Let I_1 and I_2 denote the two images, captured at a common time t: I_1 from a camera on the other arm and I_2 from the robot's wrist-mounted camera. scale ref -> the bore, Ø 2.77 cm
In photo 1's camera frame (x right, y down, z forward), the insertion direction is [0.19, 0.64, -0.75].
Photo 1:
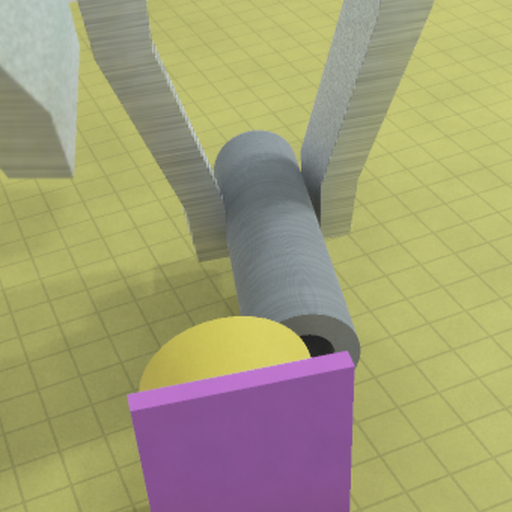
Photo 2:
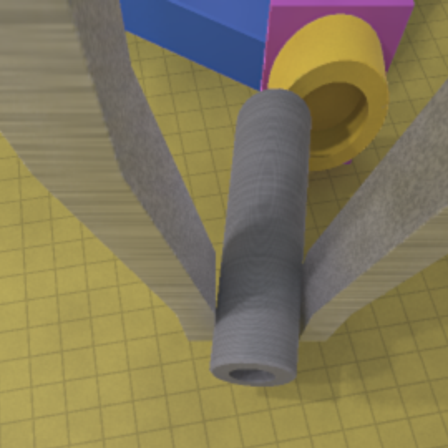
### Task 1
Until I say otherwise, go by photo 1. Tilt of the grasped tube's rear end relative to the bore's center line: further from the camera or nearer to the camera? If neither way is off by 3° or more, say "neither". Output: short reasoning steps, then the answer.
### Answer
Tip at (305, 358)
50 mm back along its center line: (274, 240)
If it were straight, that would be at (256, 236)
The difference has a component of 9.4 px further from the camera
At about 2.85 px/mm, that's 9.4 / 2.85 = 3.3 mm
Its rear end leans asin(3.3 / 50) = 4° that way, so its tip points nearer to the camera
Final answer: further
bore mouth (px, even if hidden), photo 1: (226, 382)
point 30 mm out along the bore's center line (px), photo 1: (202, 301)
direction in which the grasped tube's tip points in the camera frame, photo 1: [0.09, 0.62, -0.78]
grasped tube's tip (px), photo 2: (273, 126)
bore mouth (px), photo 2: (327, 123)
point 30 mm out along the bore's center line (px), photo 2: (334, 192)
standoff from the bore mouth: 2.2 mm
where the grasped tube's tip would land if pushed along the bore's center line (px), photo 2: (272, 121)
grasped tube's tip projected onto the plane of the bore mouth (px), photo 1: (307, 364)

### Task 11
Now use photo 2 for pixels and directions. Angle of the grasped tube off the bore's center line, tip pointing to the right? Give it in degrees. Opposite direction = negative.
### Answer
6

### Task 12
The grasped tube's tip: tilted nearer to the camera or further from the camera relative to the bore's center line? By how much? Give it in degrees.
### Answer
1° nearer

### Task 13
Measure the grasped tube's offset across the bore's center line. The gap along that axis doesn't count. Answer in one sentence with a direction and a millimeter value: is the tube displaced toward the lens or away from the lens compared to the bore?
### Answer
It is displaced 6.2 mm toward the lens.

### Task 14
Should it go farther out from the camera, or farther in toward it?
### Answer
Farther out from the camera, 6.2 mm.
